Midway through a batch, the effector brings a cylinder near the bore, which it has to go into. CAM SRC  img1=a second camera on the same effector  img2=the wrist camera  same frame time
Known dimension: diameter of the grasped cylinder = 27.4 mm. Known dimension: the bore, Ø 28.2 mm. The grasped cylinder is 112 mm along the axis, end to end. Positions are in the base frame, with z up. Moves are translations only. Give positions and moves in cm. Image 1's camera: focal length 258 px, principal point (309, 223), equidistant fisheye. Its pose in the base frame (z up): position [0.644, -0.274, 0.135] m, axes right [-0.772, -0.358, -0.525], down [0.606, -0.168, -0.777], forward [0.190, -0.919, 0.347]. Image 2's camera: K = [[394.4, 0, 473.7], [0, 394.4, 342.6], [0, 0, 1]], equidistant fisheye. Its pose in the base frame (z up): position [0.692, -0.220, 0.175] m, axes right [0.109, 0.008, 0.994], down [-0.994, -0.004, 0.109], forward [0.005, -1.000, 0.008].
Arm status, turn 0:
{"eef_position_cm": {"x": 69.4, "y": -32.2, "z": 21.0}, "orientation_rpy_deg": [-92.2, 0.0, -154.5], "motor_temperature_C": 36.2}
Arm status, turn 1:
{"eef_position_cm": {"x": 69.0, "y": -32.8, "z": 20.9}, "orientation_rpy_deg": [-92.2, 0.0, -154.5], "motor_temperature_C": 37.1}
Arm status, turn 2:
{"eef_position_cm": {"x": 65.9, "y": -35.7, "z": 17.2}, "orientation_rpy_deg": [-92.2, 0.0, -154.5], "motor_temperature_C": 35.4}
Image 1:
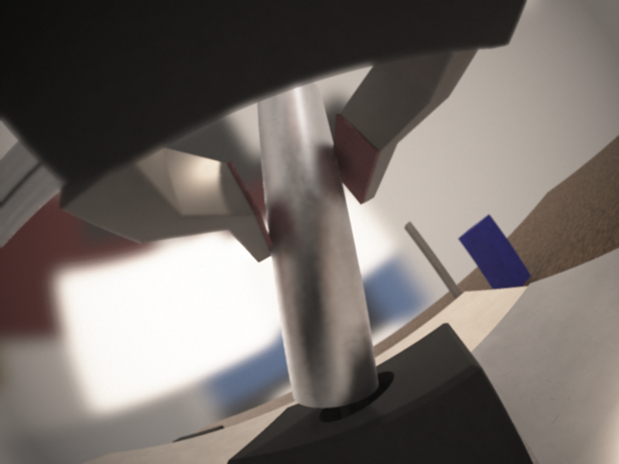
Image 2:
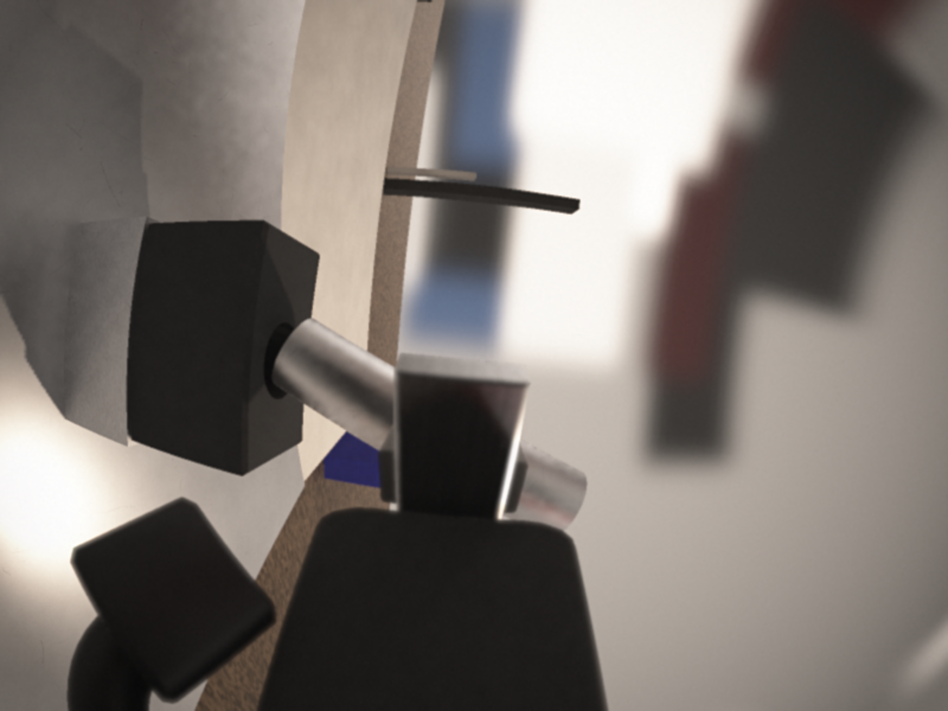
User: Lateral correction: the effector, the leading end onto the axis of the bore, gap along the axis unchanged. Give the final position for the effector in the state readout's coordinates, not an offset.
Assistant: {"x": 65.5, "y": -35.9, "z": 17.2}

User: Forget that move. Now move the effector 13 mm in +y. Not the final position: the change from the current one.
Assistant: {"x": 0.0, "y": 1.3, "z": 0.0}
